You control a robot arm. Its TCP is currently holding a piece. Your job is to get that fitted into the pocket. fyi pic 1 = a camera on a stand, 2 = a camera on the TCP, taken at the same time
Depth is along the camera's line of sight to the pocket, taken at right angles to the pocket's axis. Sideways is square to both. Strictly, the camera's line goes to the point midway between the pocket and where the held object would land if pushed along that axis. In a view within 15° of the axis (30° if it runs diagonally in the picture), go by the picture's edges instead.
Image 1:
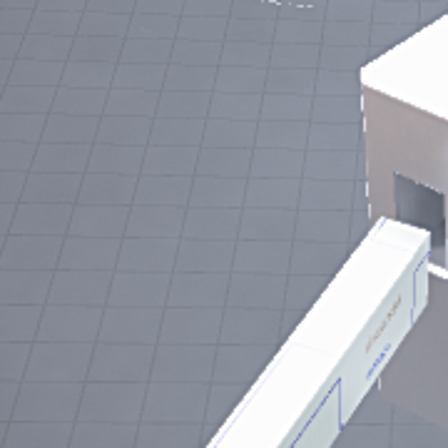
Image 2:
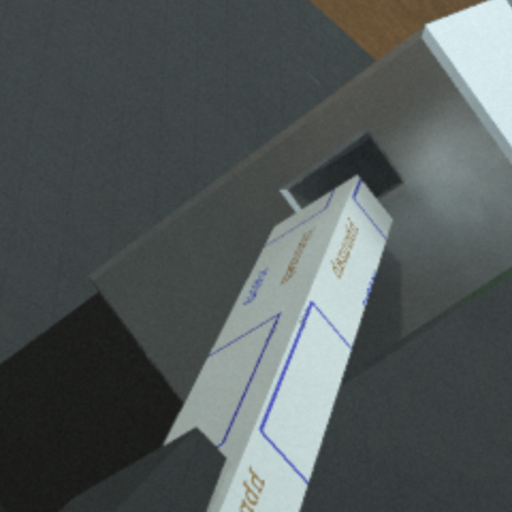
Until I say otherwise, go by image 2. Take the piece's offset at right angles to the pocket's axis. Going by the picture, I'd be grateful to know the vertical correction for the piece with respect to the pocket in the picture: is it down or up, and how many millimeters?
Up, 3.0 mm
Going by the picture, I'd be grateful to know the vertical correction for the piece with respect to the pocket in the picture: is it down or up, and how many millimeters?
Up, 3.0 mm
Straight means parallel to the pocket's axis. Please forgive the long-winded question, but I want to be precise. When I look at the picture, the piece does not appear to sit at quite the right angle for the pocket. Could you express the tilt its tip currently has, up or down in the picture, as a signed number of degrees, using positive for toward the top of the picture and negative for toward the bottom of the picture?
+12°
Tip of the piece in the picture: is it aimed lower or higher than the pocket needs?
higher
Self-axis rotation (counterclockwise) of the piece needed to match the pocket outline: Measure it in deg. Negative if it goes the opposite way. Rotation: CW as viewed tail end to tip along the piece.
3
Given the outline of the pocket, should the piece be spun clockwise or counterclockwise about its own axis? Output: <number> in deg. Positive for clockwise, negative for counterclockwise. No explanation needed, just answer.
-3
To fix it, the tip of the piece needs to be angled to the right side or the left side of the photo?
It needs to be angled to the right side.
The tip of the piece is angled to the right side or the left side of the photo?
It is angled to the left side.
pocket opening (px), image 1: (420, 225)
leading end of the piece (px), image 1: (405, 260)
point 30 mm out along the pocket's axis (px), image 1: (299, 317)
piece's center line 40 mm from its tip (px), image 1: (292, 417)
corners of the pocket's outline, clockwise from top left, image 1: (397, 176), (441, 196), (443, 273), (400, 253)
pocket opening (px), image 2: (343, 187)
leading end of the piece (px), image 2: (333, 222)
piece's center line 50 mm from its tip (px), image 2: (241, 445)
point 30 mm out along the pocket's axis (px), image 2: (261, 244)
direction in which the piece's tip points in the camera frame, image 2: [0.04, -0.41, 0.91]
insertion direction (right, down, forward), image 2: [0.18, -0.21, 0.96]
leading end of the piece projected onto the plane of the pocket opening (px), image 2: (352, 208)
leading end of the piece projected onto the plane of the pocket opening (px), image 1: (436, 236)
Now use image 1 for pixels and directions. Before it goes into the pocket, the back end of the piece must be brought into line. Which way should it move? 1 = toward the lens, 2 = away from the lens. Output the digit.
2
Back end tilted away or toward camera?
toward
